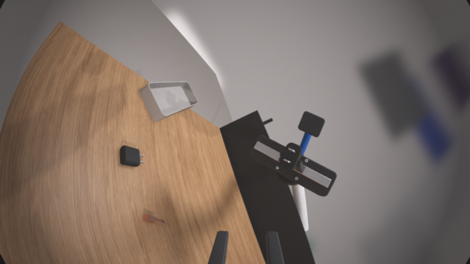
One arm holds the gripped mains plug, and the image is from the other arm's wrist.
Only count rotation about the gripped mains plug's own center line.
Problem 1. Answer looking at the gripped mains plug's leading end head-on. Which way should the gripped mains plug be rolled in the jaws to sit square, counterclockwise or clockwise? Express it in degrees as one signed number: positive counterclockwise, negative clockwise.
-3
